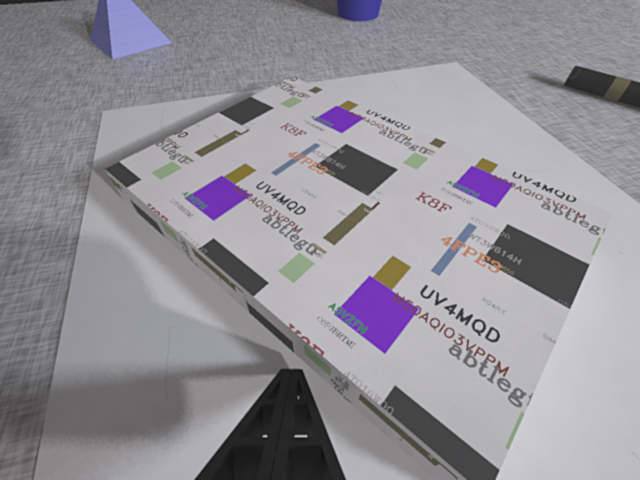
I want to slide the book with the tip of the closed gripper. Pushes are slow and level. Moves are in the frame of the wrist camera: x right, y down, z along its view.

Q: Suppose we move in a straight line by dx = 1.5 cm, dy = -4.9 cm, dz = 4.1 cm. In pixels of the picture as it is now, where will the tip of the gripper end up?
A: (327, 245)

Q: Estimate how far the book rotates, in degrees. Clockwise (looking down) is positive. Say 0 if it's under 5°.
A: 0

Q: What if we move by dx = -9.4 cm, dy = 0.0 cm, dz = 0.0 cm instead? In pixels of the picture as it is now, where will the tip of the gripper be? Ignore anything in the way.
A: (47, 374)
